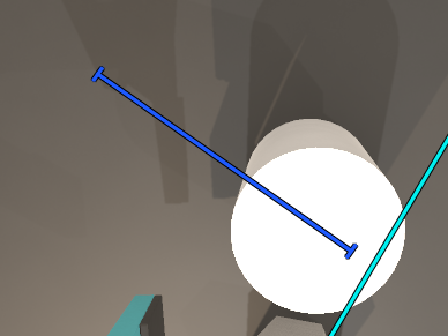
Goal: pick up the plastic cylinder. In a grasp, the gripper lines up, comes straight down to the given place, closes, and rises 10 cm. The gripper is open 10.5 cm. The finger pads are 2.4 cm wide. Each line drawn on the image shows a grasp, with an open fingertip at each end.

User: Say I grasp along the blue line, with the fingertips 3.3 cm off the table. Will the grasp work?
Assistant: No
